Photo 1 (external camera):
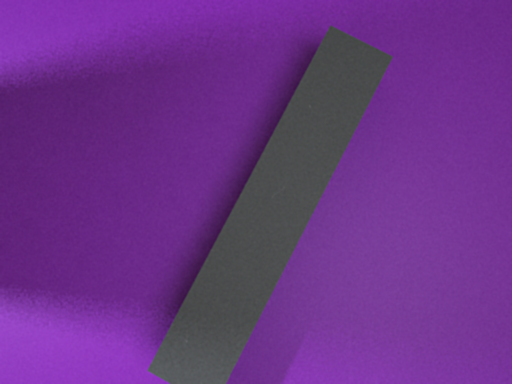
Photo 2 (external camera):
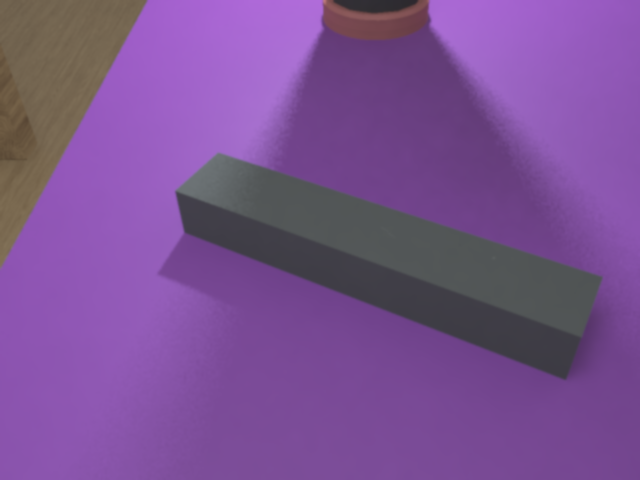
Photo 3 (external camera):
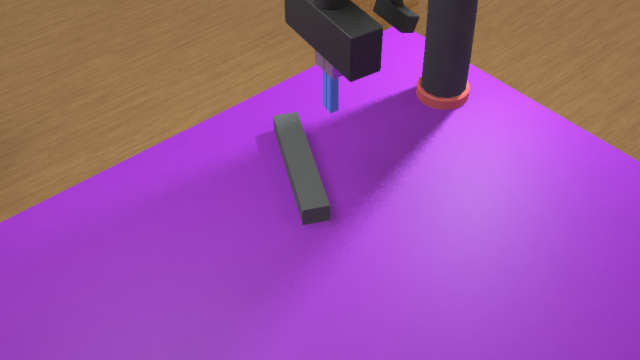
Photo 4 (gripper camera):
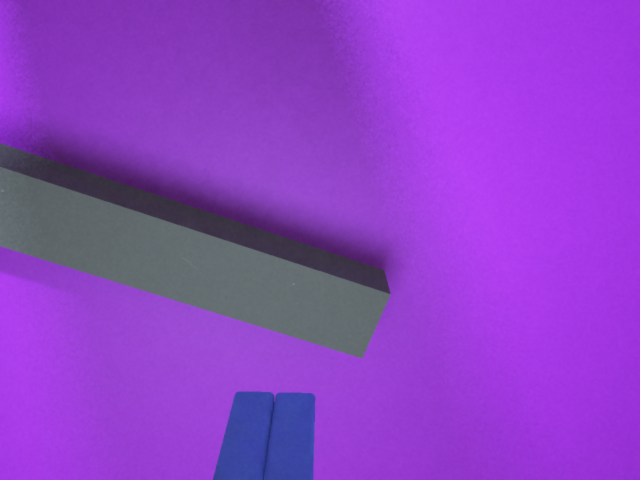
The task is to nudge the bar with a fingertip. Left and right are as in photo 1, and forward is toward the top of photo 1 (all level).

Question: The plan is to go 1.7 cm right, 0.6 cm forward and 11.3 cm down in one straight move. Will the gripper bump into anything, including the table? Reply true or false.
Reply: false
